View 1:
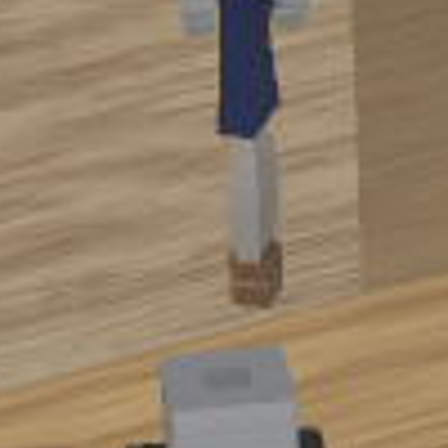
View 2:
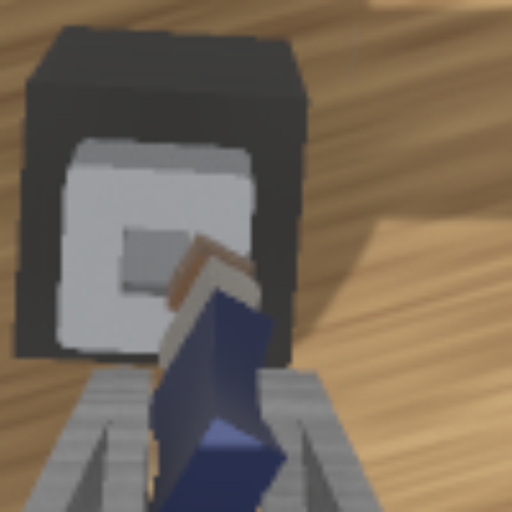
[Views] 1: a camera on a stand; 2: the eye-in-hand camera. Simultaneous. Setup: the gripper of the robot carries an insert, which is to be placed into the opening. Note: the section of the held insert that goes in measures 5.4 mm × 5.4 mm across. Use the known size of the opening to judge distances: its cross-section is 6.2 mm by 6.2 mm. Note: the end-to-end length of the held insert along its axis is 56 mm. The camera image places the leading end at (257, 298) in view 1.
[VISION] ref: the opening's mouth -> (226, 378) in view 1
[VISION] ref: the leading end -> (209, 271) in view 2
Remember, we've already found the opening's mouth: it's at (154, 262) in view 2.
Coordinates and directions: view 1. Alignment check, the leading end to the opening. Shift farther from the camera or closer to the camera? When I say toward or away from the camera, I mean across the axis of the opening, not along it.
Closer
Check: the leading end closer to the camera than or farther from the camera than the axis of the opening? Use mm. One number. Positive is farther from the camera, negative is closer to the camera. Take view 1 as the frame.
+2.2
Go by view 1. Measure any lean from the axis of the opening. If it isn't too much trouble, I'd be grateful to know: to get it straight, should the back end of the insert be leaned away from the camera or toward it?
Away
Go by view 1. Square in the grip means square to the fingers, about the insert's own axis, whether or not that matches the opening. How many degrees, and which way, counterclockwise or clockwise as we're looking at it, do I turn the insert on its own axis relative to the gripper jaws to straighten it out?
28.9 degrees counterclockwise
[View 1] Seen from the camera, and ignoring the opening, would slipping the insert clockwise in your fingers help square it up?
No
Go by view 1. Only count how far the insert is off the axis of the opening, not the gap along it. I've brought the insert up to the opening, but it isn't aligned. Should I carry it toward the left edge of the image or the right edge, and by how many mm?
The left edge, 4.7 mm
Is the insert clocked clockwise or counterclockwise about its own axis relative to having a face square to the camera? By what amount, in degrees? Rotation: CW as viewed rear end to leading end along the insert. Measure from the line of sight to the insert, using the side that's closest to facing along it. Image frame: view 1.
Can't tell exactly from this view: probably between 29.0° clockwise and 23.0° counterclockwise. A closer look or another angle would help.
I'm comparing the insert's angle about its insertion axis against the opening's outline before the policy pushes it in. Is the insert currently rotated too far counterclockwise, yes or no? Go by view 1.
No.
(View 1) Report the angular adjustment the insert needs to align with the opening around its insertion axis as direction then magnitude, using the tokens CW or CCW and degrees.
CCW 26.1
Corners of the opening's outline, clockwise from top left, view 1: (201, 370), (246, 365), (251, 385), (206, 390)
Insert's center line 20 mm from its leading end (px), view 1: (251, 163)
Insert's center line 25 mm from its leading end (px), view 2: (208, 359)
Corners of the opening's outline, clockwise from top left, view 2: (123, 227), (190, 231), (186, 297), (119, 293)
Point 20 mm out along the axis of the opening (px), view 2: (148, 312)
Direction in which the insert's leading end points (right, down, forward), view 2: [0.01, -0.21, 0.98]
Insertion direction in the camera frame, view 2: [0.01, -0.15, 0.99]
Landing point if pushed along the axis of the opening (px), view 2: (209, 246)
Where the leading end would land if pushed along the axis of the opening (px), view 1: (261, 368)
